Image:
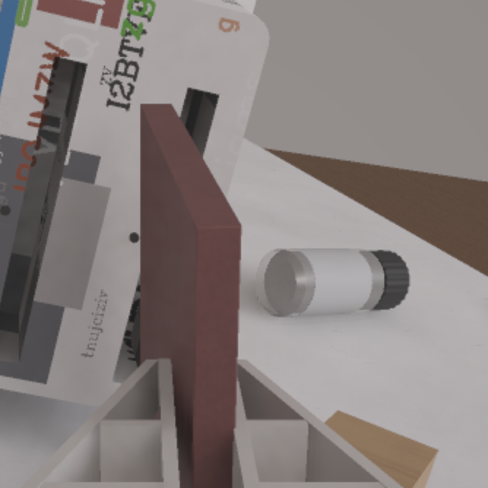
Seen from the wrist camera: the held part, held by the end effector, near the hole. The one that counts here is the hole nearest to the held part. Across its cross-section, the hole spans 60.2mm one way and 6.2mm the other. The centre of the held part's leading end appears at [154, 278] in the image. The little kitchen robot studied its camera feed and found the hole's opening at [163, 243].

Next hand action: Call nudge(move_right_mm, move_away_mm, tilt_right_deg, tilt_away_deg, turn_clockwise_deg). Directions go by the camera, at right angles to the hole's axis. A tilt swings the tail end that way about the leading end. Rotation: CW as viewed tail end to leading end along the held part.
nudge(3.5, 5.0, 0, 0, 14)
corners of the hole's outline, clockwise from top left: [187, 87], [219, 94], [141, 387], [111, 381]
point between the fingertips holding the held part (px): [195, 384]
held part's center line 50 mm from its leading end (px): [192, 400]
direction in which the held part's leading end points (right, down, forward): [-0.09, -0.36, 0.93]
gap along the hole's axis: 31.5 mm
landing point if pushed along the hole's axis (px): [138, 226]
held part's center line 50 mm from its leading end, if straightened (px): [193, 400]
